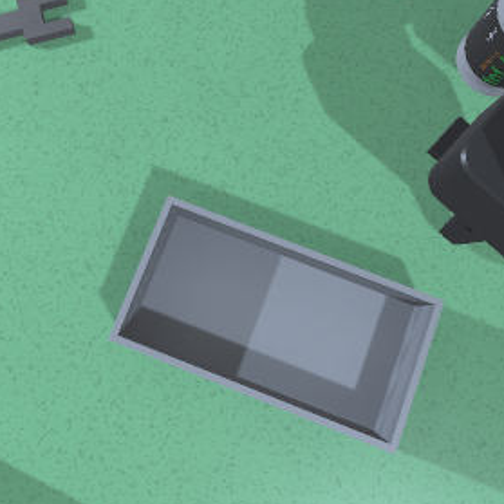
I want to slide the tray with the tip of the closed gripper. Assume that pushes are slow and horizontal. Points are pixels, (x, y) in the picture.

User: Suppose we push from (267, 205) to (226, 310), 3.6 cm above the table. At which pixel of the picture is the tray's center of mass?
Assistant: (274, 319)

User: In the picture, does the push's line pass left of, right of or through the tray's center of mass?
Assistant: Left of it

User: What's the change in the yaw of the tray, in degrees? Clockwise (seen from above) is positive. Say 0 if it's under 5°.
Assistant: -29
